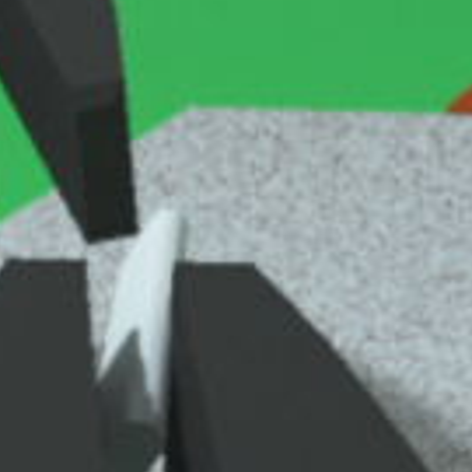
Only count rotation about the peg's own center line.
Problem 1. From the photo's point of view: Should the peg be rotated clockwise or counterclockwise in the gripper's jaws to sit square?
Counterclockwise

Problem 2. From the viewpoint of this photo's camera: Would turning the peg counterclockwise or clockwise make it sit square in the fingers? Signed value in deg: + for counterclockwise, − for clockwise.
+28

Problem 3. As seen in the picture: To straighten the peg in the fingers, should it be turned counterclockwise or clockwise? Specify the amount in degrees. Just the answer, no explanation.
Counterclockwise, 28°

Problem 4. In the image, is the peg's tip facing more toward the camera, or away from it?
Away

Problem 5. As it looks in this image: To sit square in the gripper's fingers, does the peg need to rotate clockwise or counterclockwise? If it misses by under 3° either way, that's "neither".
Counterclockwise
